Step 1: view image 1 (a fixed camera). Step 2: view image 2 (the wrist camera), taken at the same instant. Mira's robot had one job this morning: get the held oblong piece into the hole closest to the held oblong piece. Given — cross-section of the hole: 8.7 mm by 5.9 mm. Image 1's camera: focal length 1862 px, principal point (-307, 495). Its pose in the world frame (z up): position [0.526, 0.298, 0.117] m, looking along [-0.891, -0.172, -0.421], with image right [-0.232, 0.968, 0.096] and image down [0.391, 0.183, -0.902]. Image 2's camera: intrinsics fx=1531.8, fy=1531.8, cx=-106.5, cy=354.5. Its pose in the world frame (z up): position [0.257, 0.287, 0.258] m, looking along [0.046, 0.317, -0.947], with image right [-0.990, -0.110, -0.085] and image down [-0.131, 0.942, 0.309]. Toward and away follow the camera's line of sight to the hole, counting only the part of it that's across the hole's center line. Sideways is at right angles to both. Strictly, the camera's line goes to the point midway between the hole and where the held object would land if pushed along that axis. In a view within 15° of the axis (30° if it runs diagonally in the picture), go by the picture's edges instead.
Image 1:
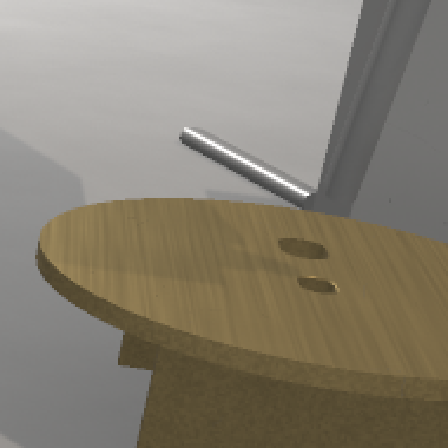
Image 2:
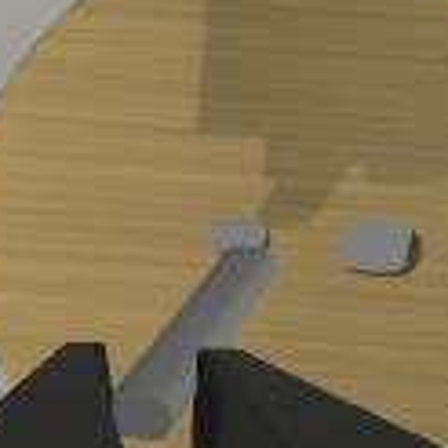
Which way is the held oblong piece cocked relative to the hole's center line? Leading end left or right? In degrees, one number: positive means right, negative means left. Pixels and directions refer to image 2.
16
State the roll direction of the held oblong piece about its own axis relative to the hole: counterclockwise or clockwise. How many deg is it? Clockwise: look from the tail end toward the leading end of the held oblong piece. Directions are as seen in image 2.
counterclockwise, 3°
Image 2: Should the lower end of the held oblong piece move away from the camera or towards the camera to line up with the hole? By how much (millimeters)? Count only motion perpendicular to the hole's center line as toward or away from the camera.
away, 0.6 mm
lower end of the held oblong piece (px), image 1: (339, 190)
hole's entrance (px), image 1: (317, 284)
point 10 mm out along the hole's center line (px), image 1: (332, 225)
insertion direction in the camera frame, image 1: [-0.10, 0.90, 0.42]
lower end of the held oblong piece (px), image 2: (250, 263)
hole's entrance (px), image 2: (239, 239)
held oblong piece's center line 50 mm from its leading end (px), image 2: (166, 376)
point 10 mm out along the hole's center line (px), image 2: (248, 255)
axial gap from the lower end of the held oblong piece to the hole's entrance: 15.9 mm
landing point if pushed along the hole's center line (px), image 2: (235, 236)
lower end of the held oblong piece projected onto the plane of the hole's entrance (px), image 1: (316, 285)
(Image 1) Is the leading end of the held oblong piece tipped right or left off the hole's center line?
left
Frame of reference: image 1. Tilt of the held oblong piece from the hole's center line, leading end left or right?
left
